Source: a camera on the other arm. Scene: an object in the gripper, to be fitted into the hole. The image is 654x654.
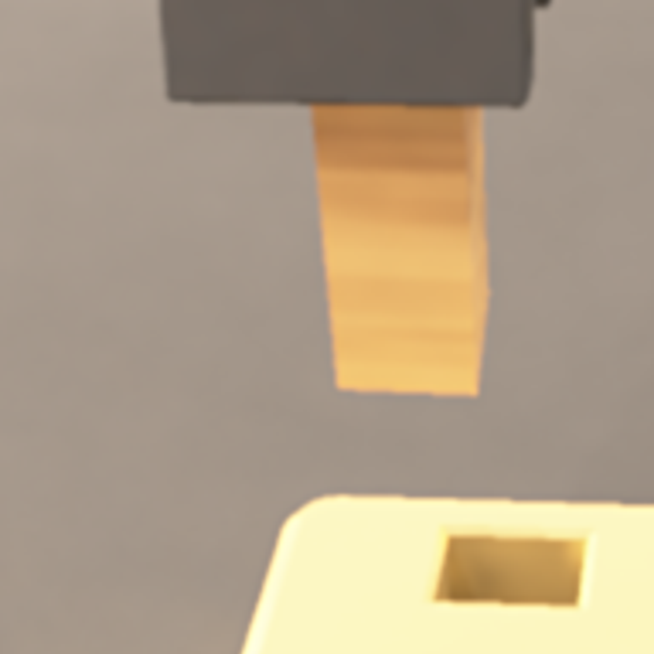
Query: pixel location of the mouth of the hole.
(511, 564)
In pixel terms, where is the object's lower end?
(414, 346)
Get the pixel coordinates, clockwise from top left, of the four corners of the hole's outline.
(446, 527), (589, 532), (579, 604), (431, 599)
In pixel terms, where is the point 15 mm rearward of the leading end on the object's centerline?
(405, 204)
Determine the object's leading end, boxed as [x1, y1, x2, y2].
[347, 301, 479, 393]
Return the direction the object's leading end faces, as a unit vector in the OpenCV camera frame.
[0.04, 0.61, 0.79]
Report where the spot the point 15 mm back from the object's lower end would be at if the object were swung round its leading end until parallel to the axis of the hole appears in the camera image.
(409, 164)
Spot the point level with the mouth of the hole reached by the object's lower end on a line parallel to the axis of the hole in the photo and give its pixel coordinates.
(420, 553)
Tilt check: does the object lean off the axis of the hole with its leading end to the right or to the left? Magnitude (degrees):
1° right
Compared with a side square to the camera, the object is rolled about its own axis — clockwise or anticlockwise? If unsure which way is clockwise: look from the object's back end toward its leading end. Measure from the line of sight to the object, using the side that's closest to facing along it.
Clockwise
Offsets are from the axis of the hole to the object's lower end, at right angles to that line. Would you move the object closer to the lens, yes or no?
Yes
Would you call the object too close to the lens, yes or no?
No
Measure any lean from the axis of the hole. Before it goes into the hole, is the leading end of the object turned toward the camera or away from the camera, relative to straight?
away
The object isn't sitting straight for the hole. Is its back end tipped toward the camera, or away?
Toward
